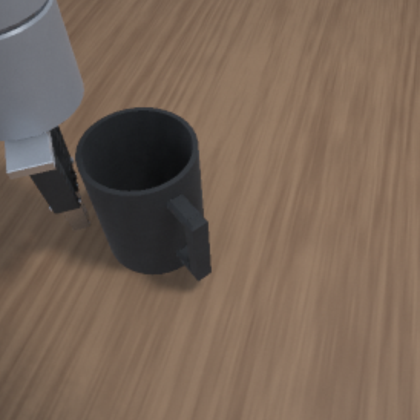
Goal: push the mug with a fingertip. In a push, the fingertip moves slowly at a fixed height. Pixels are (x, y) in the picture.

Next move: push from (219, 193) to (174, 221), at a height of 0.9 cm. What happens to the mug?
It slides along with almost no turn.

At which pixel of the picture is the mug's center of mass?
(154, 206)

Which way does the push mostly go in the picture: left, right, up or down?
left
